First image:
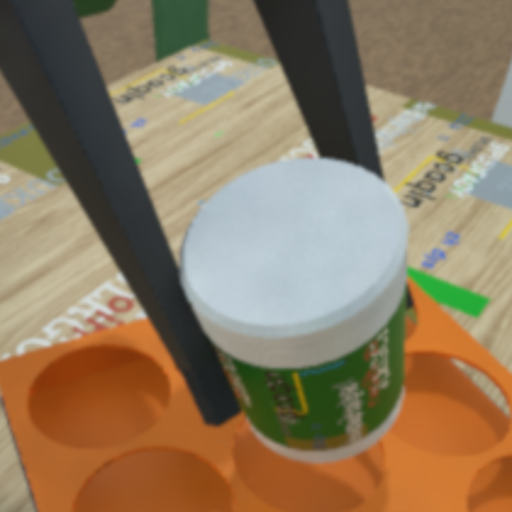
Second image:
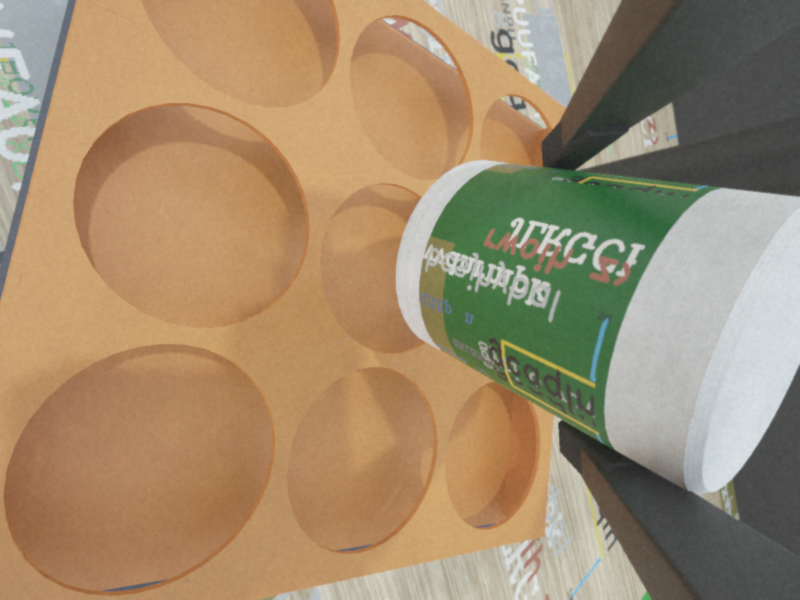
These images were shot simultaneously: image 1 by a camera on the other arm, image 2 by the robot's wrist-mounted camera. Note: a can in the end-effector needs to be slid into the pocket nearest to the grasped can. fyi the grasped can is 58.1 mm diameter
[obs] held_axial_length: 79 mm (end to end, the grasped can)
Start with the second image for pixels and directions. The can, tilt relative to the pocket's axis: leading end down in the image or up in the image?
up
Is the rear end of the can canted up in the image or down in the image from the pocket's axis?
down
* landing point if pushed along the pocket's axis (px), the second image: (396, 265)
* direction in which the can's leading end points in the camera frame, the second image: [-0.61, -0.29, 0.73]
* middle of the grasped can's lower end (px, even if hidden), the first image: (321, 391)
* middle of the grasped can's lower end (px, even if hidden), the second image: (466, 257)
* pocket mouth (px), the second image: (395, 268)
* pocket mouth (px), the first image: (308, 451)
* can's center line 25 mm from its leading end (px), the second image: (533, 279)
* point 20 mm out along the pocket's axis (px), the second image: (432, 264)
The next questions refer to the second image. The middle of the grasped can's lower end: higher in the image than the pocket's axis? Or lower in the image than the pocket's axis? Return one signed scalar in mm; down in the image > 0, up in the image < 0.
-0.9
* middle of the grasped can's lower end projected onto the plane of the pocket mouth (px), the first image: (310, 450)
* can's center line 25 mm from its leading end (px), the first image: (313, 354)
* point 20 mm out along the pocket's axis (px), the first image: (314, 420)
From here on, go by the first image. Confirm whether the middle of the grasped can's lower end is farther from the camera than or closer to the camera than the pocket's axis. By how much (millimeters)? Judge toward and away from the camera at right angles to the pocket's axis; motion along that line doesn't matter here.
0.7 mm farther
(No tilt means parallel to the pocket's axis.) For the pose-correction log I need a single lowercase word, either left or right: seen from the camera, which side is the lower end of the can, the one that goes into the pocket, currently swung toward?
right
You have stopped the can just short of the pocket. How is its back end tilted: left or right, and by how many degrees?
Left, 11.3°
